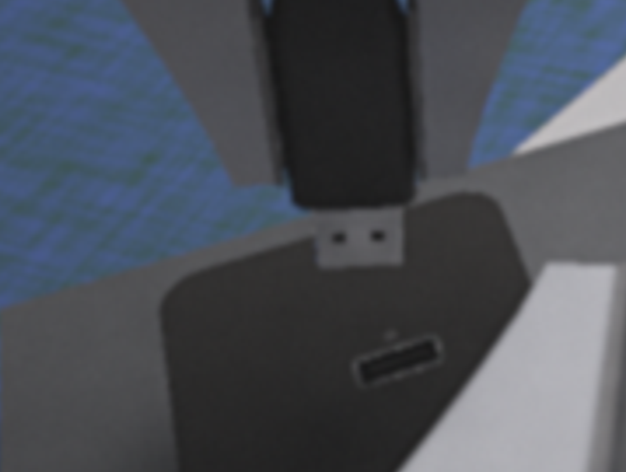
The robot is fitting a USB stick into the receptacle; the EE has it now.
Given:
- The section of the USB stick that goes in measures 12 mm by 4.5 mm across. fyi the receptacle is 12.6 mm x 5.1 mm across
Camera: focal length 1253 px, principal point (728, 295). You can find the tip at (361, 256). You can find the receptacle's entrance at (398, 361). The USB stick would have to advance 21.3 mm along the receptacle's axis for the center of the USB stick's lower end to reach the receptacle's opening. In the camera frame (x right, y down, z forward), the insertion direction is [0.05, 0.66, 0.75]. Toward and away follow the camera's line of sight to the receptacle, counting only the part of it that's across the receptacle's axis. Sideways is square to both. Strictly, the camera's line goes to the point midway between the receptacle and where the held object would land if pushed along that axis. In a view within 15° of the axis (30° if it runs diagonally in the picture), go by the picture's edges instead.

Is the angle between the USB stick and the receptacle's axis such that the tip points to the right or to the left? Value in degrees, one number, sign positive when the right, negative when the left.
-11

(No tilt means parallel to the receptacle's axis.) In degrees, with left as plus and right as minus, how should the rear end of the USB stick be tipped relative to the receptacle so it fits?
+11°

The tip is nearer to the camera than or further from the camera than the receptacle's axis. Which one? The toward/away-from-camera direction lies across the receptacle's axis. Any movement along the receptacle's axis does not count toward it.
Further

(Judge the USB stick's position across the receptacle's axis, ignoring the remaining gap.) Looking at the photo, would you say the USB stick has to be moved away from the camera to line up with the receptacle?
No

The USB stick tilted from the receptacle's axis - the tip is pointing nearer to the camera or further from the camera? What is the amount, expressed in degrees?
0°

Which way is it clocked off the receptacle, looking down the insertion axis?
Clockwise

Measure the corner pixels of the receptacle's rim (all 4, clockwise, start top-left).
(355, 362), (433, 336), (441, 359), (361, 386)

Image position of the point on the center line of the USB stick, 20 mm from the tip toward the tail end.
(350, 146)

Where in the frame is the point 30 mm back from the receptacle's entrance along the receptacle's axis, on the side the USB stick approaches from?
(344, 226)

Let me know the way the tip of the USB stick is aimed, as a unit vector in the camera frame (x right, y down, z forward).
[-0.12, 0.72, 0.68]

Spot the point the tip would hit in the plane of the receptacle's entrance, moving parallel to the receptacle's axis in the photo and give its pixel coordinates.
(398, 348)

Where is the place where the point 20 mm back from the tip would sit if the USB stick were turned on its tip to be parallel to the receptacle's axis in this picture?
(320, 153)

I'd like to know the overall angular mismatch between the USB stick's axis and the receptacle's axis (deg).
11
